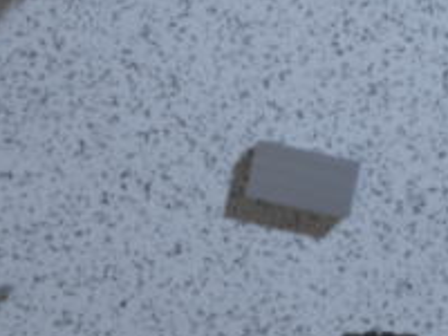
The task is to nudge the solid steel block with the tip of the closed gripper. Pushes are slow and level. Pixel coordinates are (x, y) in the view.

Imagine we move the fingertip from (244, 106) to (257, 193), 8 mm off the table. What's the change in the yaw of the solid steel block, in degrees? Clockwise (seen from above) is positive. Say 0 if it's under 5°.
-55
